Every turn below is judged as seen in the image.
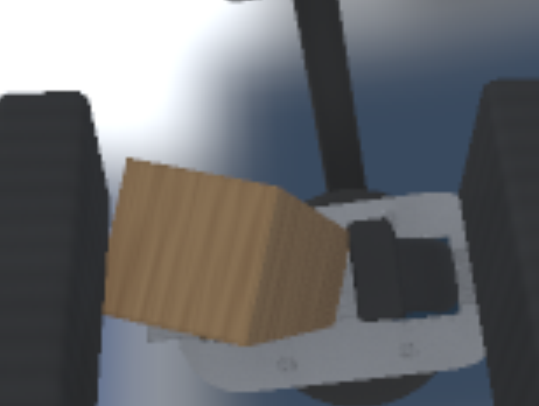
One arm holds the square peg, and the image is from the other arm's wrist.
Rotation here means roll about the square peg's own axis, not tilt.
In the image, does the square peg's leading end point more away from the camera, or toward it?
Toward
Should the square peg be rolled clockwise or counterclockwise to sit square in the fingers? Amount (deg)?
19° counterclockwise
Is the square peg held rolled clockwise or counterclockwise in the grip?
Clockwise
